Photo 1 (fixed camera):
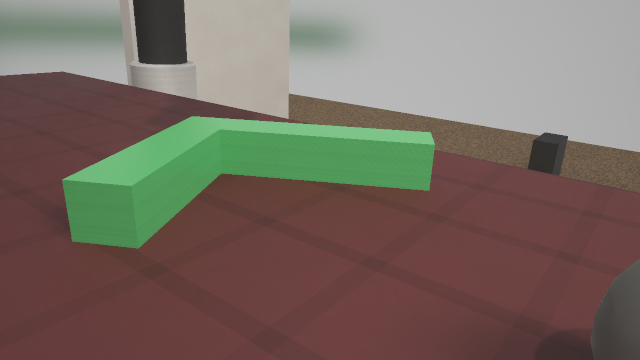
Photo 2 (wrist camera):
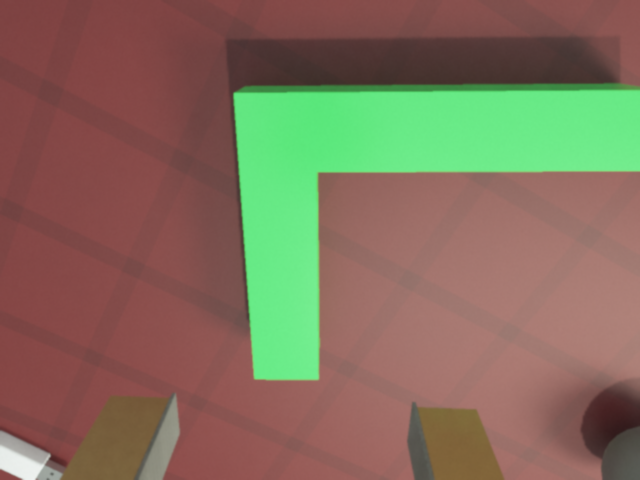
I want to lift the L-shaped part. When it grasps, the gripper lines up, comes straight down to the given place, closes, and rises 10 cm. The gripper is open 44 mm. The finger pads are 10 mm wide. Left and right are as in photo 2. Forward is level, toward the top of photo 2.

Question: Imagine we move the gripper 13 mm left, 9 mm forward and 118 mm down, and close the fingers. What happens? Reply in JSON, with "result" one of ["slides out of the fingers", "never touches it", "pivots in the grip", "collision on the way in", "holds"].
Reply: {"result": "holds"}

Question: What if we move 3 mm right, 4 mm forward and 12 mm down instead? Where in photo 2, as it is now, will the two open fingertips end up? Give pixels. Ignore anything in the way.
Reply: (205, 355) and (415, 363)

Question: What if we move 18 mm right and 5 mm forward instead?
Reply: (270, 394) and (507, 403)

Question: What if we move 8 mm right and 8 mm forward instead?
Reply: (215, 378) and (455, 387)
